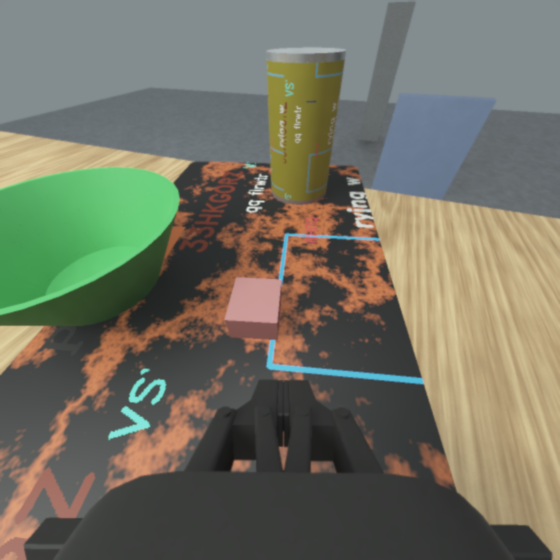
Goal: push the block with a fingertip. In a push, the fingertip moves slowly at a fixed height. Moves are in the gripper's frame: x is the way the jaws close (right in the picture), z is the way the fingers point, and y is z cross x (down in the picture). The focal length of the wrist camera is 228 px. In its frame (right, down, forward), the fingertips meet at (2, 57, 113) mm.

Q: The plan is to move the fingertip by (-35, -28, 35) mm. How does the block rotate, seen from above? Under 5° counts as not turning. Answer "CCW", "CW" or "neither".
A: CW
